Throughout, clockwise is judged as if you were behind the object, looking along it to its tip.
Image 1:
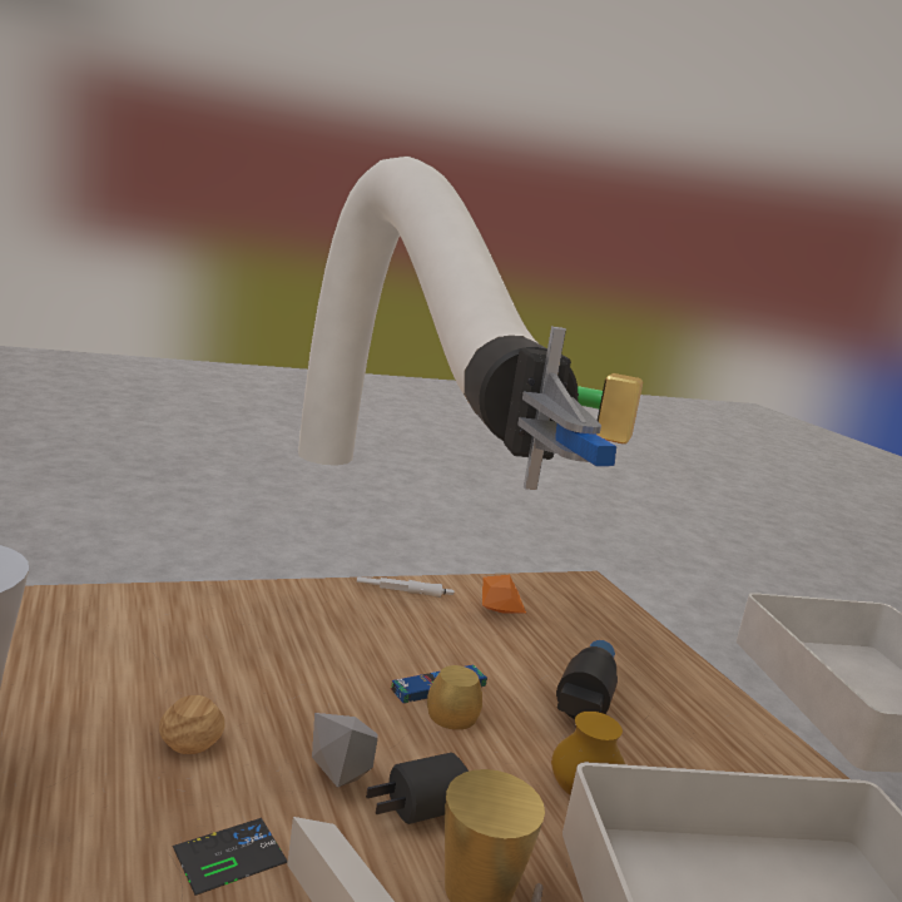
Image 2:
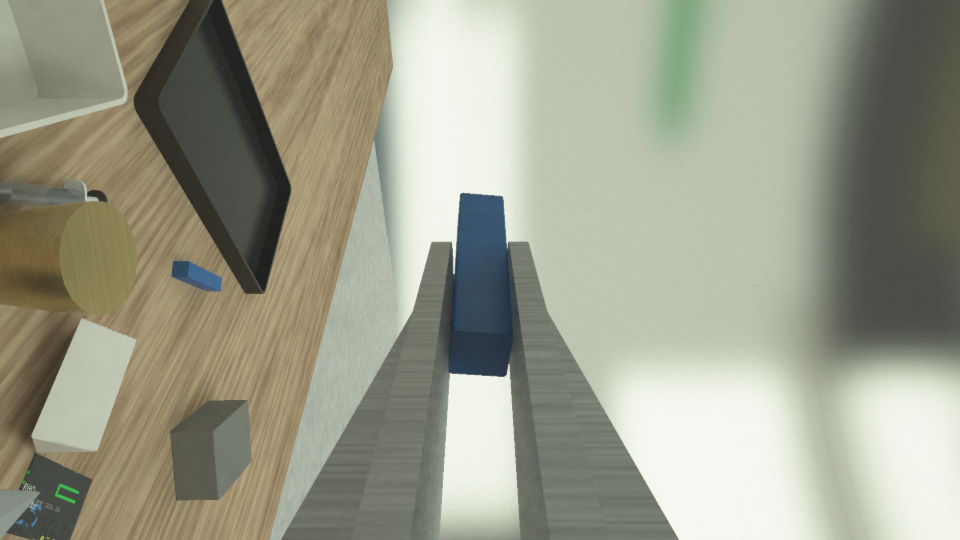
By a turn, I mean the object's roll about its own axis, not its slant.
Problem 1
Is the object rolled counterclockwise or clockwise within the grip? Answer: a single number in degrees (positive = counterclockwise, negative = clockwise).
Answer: -5
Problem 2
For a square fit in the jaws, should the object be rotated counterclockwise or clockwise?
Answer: counterclockwise
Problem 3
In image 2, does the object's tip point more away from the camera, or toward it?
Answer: away
